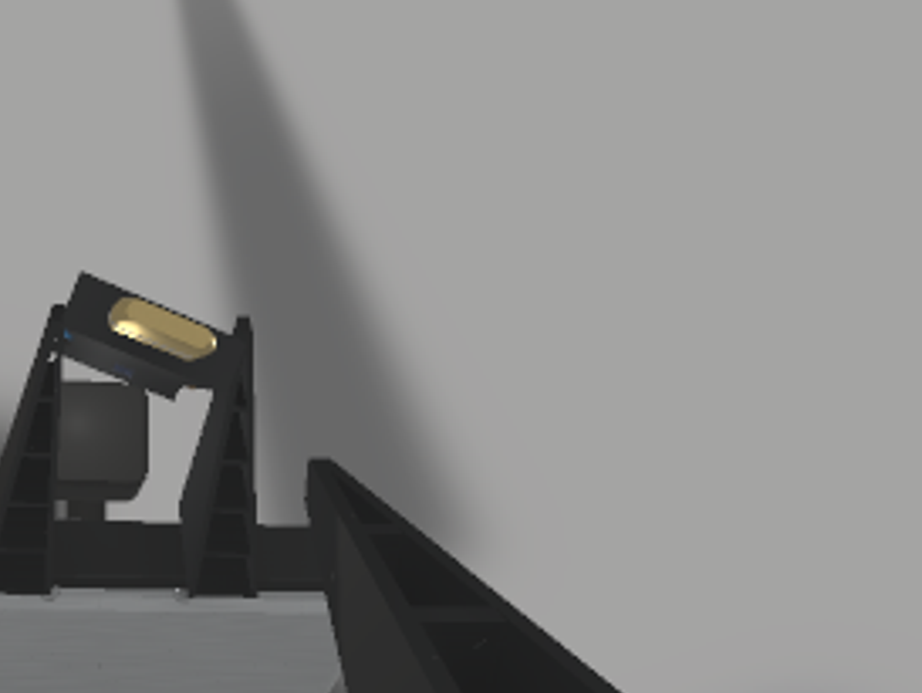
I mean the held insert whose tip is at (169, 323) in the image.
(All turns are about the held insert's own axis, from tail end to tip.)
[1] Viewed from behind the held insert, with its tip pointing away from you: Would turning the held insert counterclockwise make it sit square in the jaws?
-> no
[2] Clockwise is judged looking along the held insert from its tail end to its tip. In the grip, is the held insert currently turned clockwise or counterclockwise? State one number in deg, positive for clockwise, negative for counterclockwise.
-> -19
